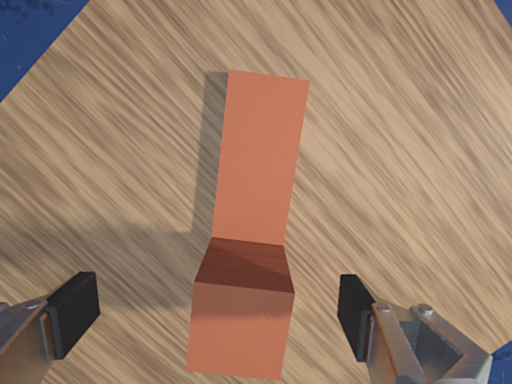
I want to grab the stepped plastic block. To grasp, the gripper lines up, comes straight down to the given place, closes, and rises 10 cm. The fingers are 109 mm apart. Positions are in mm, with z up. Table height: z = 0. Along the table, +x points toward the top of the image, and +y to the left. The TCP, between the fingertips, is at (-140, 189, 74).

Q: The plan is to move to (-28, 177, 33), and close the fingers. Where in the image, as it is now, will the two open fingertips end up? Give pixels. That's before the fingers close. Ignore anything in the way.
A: (138, 51) and (351, 54)

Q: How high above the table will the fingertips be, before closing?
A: 33 mm

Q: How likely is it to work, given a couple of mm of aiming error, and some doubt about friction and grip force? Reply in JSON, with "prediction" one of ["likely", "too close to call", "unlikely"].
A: {"prediction": "unlikely"}

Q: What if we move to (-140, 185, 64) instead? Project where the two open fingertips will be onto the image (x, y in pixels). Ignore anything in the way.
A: (117, 282) and (340, 284)

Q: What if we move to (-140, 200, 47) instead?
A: (104, 266) and (304, 268)

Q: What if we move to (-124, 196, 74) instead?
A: (78, 262) and (324, 264)

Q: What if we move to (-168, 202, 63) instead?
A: (90, 332) and (303, 334)

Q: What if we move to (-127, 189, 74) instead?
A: (95, 268) and (339, 271)
